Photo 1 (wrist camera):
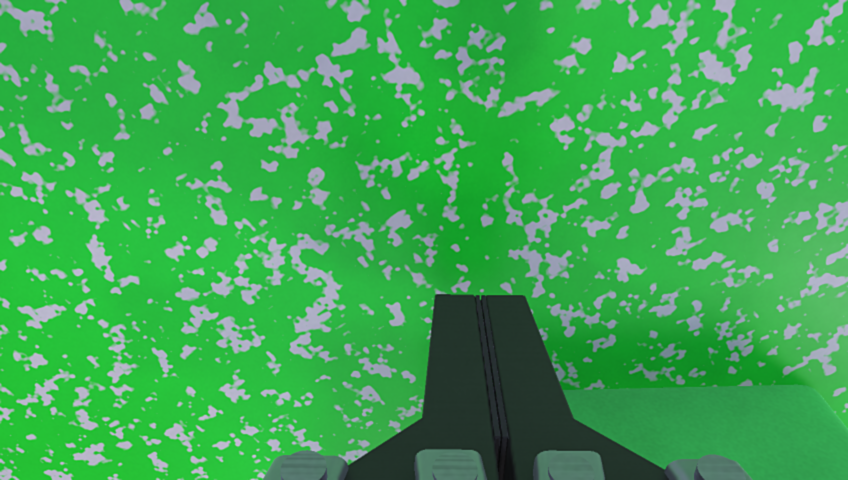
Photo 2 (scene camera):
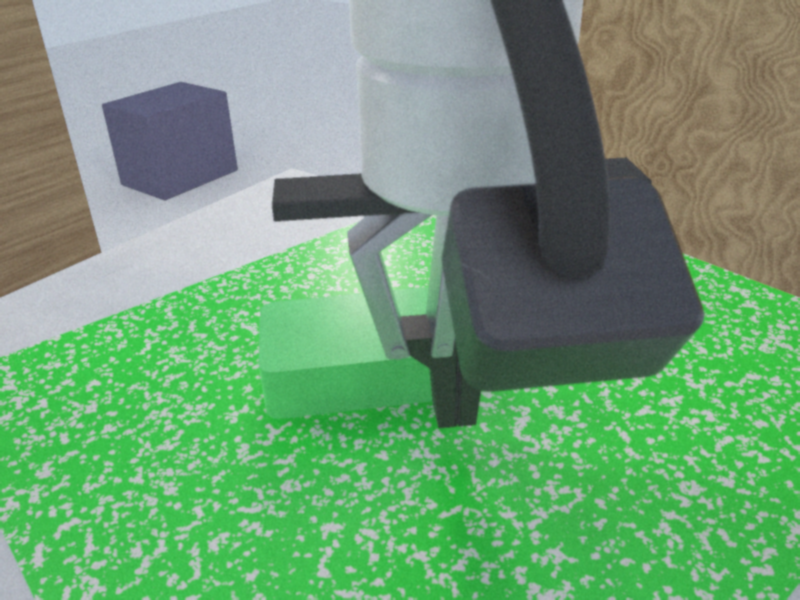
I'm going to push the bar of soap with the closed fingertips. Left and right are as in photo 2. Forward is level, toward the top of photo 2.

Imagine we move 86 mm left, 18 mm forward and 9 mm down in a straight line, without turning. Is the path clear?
No
